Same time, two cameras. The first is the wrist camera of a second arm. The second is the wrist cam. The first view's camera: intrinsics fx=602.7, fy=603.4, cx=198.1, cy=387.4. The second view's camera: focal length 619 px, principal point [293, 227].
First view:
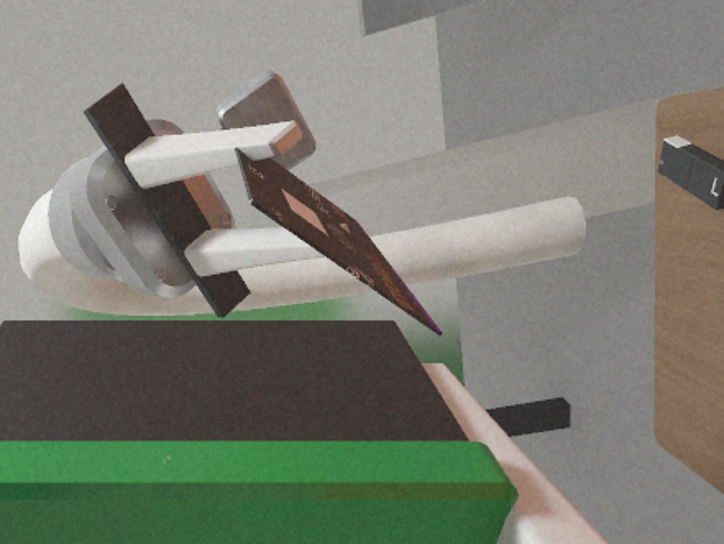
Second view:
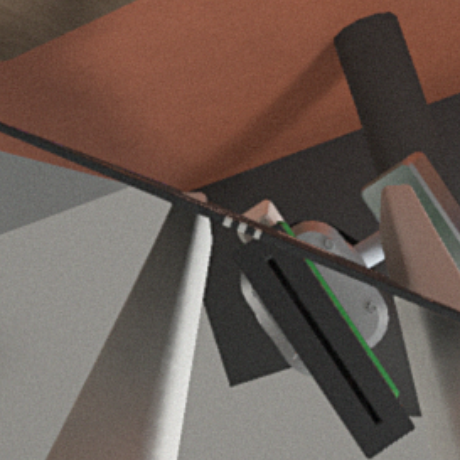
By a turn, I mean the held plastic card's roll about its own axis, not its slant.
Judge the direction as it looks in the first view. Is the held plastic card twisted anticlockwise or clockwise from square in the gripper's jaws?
anticlockwise
